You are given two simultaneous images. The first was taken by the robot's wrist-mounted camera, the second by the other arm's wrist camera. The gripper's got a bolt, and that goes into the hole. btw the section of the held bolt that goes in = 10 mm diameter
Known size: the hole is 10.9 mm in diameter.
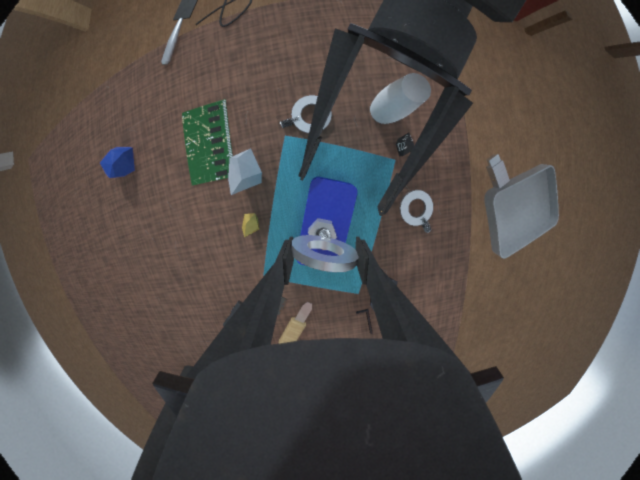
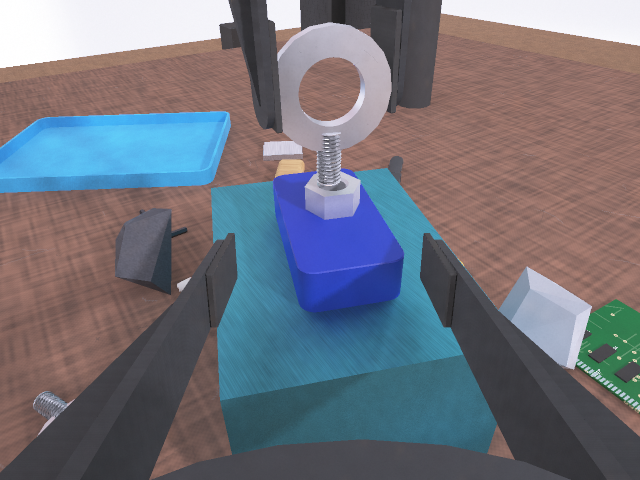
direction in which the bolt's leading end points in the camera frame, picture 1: [0.03, -0.33, 0.94]

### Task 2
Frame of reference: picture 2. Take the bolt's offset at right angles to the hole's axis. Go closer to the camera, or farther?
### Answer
Farther.

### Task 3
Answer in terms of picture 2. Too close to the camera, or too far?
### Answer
Too close.
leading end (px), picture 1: [325, 234]
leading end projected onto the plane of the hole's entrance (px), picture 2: [328, 185]
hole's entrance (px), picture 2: [332, 183]
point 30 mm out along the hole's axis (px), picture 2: [332, 112]

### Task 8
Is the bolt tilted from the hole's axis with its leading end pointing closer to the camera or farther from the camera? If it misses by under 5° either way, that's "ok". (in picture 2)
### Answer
ok
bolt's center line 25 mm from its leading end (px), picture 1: [324, 245]

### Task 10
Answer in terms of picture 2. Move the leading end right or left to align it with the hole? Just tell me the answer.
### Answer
right

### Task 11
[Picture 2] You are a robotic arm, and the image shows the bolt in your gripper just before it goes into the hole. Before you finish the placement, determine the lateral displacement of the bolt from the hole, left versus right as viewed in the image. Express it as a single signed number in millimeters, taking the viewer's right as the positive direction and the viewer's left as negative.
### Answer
-1.8 mm

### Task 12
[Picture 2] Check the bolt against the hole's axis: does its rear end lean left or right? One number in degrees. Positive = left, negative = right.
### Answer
-2
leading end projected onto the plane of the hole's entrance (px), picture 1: [325, 234]
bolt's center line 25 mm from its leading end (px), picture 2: [329, 121]
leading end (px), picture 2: [328, 181]
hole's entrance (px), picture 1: [322, 234]
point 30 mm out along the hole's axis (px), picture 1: [322, 248]
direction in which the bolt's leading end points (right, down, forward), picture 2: [-0.01, 0.83, 0.56]
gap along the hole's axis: 1.9 mm
